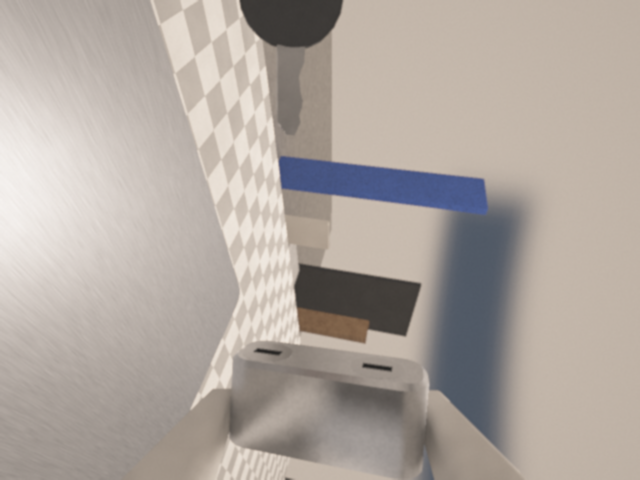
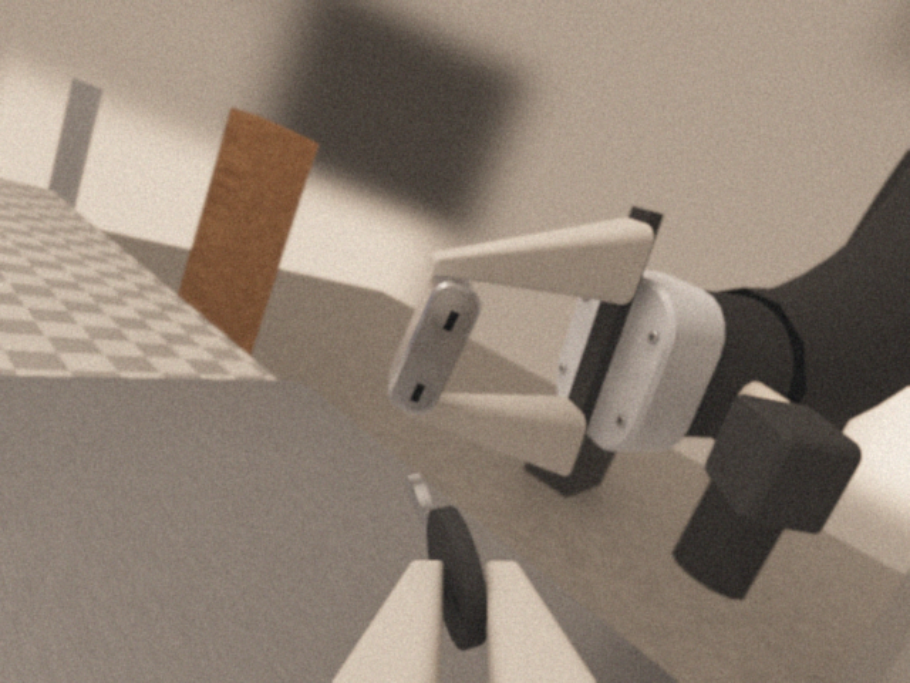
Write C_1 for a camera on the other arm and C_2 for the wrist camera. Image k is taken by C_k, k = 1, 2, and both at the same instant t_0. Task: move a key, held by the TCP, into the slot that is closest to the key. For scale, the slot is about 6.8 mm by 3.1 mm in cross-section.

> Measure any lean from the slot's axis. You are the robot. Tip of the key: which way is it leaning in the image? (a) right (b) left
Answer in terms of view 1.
a
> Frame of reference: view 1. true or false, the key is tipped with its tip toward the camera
false
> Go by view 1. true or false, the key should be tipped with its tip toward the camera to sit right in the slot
true
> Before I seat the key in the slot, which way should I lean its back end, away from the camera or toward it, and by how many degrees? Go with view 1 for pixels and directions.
Away from the camera, by 15 degrees.
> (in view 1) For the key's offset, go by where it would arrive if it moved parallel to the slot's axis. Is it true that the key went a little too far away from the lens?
Yes
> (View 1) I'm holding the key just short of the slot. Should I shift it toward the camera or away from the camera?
I should shift it toward the camera.
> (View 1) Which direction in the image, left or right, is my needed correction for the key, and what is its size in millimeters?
Left, 2.8 mm
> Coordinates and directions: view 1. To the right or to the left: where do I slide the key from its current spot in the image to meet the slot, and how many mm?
To the left, 2.8 mm
